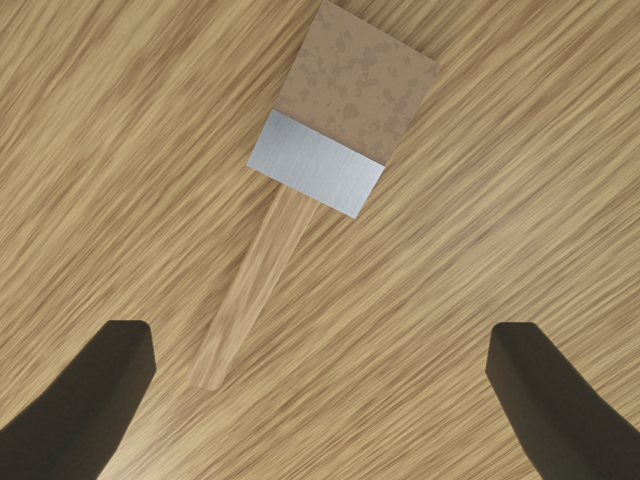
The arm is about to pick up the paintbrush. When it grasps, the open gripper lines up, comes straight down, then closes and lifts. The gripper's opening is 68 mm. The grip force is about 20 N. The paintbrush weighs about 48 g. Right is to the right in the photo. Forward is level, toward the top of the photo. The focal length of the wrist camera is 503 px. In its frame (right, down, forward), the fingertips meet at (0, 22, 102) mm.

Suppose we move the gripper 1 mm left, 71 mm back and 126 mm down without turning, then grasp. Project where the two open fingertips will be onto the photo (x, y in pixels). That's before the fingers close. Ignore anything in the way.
(248, 320) and (388, 321)

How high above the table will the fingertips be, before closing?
7 mm

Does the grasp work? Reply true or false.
false

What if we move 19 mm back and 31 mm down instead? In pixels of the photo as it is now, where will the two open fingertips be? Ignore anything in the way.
(197, 340) and (444, 341)
